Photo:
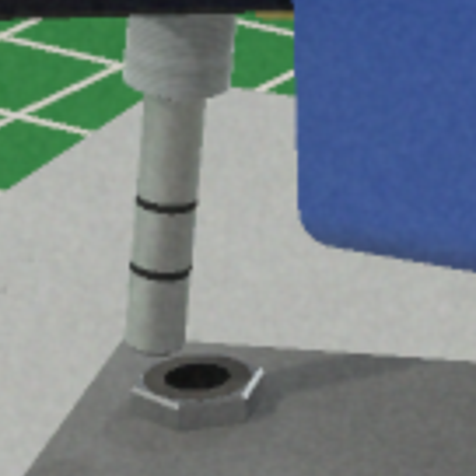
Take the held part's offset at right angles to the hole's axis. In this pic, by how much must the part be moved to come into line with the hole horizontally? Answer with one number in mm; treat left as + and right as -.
-4.4 mm
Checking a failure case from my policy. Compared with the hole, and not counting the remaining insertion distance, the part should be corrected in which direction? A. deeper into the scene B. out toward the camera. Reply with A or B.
A
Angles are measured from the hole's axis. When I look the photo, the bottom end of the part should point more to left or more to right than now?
right
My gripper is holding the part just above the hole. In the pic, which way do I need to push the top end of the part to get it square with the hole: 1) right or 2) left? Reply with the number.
2
